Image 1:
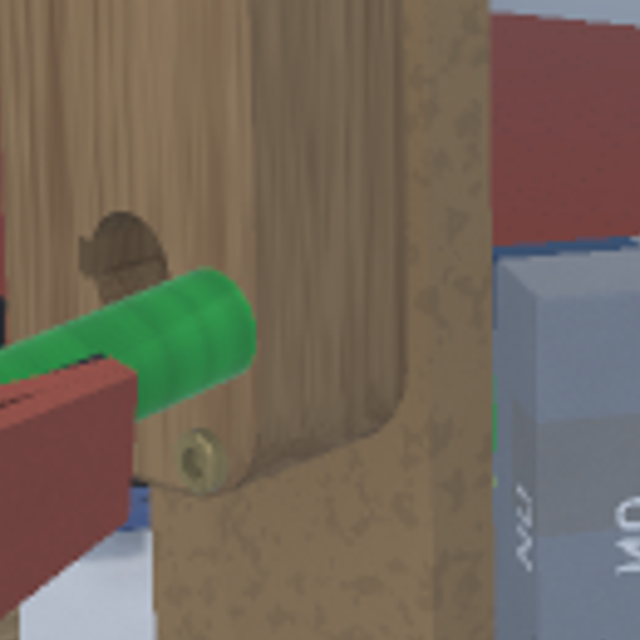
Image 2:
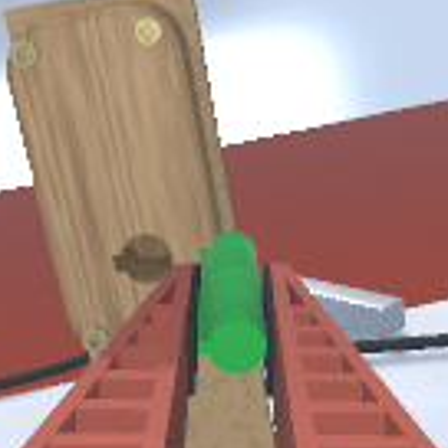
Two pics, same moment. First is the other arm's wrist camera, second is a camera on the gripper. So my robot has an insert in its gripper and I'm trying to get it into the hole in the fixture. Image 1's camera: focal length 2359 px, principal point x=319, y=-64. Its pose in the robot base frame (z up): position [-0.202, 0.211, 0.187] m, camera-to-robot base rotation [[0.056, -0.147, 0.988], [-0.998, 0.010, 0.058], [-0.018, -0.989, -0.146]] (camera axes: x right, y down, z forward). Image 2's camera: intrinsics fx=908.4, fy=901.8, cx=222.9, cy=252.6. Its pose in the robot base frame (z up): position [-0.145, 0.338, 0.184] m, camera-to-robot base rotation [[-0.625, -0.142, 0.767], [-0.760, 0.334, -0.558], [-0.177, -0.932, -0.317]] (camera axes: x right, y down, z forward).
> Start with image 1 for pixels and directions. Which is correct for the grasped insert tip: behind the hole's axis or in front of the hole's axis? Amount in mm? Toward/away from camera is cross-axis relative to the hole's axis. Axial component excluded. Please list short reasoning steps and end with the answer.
Image 1: leading end at x=216, y=322, hole at x=129, y=269
Image 2: leading end at x=232, y=254, hole at x=146, y=259
Let g be the gap along the axis, d the offset away from image 1's camera, and s the offset downward in image 1
s ≈ 6.9 mm
In image 1 it looks -6.1 mm out along the axis: 0.78 g + 0.63 d - 0.01 s = -6.1
In image 2 it looks 16.5 mm across the axis (right is positive): -0.65 d + 0.76 s = 16.5
Solving: g = 6.3 mm, d = -17.3 mm
Final answer: In front, 17.3 mm
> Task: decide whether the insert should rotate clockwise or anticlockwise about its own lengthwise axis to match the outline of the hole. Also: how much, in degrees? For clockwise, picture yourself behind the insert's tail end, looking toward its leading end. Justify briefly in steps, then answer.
Across its leading end, its midline runs from x=213, y=372 to x=219, y=272
Matched to the hole, that would run from x=220, y=375 to x=212, y=269
So it's rolled about 10° clockwise
Final answer: Anticlockwise, 10 deg
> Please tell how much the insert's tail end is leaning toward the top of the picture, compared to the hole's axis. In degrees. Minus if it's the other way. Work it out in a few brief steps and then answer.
Leading end at x=216, y=322
10 mm back along its center line: x=133, y=358
If it were straight, that would be at x=131, y=350
The difference has a component of 8.8 px toward the bottom of the picture
At about 11.92 px/mm, that's 8.8 / 11.92 = 0.7 mm
Its tail end leans asin(0.7 / 10) = 4° that way, so its leading end points toward the top of the picture
Final answer: -4
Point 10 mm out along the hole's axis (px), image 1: x=48, y=293
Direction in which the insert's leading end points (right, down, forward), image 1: [0.67, -0.19, 0.71]
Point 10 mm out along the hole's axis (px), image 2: x=141, y=275
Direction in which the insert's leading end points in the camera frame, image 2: [-0.01, -0.39, 0.92]
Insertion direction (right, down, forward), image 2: [0.02, -0.33, 0.95]
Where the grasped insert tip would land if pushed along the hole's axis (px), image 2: x=232, y=244
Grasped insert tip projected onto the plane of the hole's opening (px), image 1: x=267, y=305
